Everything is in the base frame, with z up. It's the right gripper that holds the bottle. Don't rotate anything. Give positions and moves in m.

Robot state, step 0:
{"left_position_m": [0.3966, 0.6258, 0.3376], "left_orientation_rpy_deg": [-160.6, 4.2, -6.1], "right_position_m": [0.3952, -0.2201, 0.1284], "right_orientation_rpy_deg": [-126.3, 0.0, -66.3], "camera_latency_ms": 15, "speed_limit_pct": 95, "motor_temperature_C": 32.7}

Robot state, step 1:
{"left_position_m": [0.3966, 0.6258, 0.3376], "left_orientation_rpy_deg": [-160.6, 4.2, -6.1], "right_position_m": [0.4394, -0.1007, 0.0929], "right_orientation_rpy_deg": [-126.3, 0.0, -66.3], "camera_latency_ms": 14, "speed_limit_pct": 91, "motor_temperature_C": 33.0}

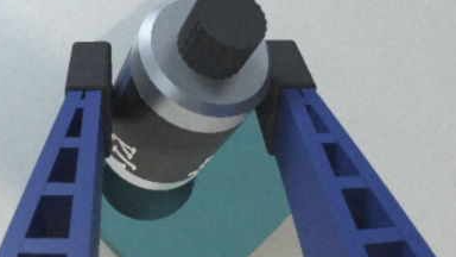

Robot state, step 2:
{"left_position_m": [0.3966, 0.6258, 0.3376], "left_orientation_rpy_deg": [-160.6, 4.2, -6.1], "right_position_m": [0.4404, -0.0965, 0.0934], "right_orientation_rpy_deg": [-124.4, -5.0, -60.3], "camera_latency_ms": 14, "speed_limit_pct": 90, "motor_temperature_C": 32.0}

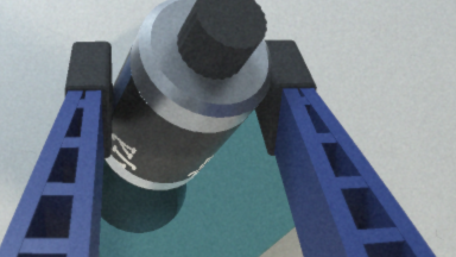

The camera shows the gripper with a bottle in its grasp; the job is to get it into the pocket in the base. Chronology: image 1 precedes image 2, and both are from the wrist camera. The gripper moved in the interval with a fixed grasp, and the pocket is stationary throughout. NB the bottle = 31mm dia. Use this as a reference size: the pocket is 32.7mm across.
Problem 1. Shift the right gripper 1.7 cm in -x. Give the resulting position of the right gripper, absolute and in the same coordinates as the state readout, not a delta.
[0.4234, -0.0965, 0.0934]
